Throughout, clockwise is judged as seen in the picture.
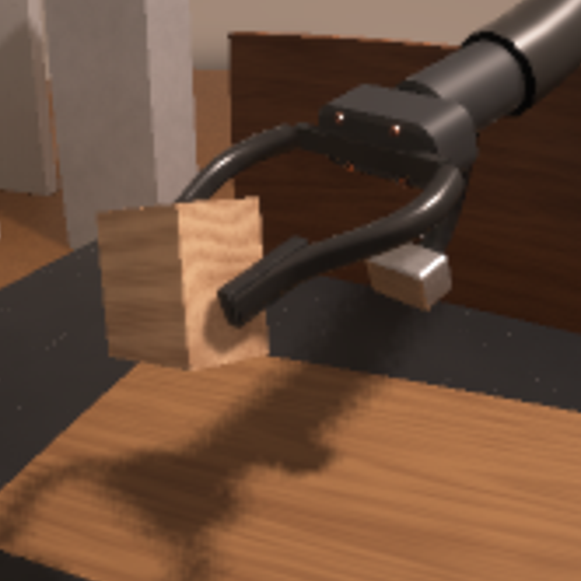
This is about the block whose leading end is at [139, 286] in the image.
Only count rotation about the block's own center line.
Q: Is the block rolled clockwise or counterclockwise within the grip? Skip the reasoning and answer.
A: Counterclockwise
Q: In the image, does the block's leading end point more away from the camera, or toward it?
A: Toward
